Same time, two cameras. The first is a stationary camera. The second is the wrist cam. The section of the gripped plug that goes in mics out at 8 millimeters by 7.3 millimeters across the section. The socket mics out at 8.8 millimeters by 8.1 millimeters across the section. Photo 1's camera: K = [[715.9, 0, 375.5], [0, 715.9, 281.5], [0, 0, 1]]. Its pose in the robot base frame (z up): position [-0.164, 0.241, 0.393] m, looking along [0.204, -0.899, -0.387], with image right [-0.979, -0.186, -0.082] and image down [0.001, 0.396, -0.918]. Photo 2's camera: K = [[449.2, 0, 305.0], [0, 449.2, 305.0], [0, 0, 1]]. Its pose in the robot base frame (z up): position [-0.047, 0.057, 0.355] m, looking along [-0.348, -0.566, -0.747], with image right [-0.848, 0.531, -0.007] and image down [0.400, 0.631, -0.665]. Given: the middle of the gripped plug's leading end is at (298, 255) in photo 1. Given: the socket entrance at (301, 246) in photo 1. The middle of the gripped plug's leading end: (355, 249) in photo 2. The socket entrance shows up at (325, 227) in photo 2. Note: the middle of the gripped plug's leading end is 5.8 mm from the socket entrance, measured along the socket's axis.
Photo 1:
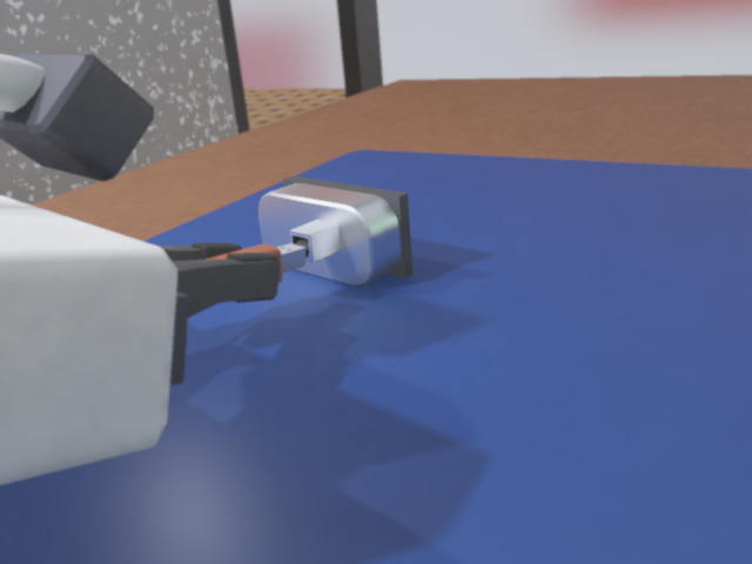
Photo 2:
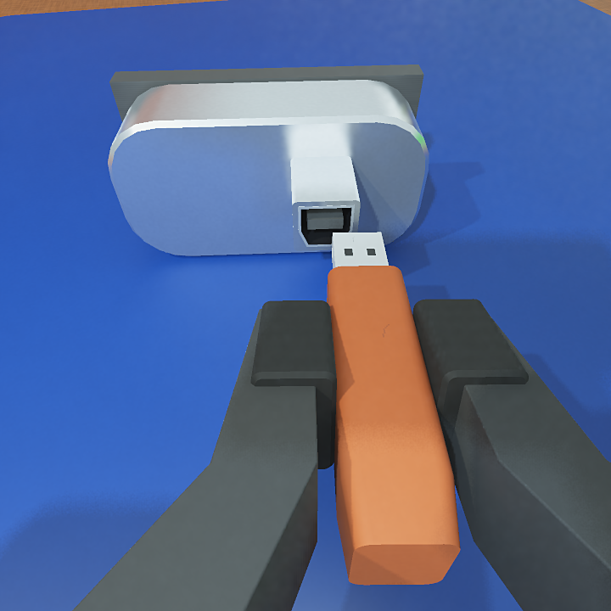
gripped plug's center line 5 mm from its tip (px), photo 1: (288, 258)
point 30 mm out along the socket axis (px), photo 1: (237, 274)
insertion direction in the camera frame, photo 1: [0.65, -0.34, 0.68]
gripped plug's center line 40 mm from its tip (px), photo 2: (387, 473)
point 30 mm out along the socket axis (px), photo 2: (341, 368)
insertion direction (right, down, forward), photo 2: [-0.04, -0.75, 0.66]
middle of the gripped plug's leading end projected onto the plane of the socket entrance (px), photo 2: (351, 228)
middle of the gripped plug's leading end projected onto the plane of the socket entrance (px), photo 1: (310, 250)

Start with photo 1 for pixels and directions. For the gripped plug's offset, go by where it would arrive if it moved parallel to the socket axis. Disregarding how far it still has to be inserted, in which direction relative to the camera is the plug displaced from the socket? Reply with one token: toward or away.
toward

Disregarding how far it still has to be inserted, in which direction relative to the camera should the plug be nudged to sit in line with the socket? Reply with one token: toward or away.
away

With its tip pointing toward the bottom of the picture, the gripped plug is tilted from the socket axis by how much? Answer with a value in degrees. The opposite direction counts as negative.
+6
